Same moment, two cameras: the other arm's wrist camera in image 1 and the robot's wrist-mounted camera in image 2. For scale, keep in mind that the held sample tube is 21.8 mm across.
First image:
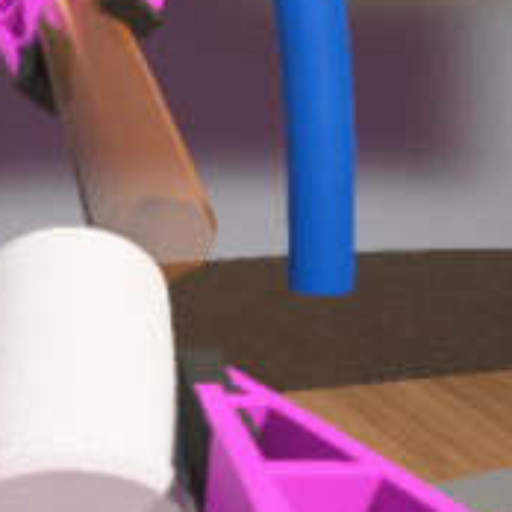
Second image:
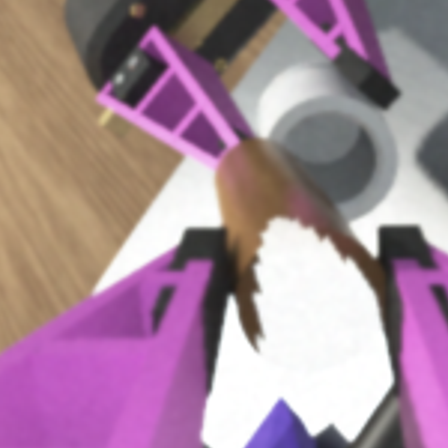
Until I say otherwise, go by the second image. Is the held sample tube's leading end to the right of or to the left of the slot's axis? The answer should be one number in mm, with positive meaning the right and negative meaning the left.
-18.0
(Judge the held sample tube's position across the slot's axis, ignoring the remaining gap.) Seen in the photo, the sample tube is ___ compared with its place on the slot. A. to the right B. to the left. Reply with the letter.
B
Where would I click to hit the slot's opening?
[330, 162]
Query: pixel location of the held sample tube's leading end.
[258, 181]
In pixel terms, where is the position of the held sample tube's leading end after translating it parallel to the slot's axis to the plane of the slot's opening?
[258, 176]
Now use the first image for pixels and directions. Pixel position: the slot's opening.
[70, 303]
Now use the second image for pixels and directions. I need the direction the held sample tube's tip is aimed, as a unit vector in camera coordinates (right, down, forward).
[-0.13, -0.38, 0.91]
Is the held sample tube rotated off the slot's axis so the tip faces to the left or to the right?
left
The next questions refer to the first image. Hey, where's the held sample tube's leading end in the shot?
[155, 242]
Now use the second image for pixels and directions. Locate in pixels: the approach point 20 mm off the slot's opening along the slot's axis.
[336, 186]
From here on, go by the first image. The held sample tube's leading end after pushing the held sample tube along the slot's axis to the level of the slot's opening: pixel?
[157, 256]
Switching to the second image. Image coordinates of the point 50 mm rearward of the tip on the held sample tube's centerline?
[280, 230]
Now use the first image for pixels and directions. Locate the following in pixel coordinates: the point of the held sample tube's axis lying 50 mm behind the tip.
[107, 99]
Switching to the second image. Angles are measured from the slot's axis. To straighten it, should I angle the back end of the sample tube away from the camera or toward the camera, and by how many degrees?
Away from the camera, 5 degrees
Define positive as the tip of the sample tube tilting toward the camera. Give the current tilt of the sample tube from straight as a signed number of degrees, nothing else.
-5
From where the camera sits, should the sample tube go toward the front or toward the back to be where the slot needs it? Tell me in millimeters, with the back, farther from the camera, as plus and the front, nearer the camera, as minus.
-1.6 mm
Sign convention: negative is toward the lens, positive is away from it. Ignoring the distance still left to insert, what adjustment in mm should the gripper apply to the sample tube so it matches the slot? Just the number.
-1.6
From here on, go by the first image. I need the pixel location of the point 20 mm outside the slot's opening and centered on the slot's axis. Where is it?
[71, 232]
